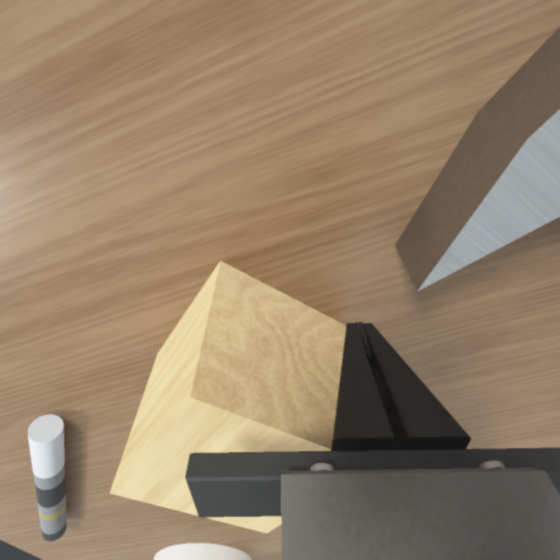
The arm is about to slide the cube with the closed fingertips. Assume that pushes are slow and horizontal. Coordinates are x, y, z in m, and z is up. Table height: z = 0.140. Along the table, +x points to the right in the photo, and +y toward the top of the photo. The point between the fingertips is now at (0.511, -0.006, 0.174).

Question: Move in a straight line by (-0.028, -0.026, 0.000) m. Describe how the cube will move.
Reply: It slides along with almost no turn.
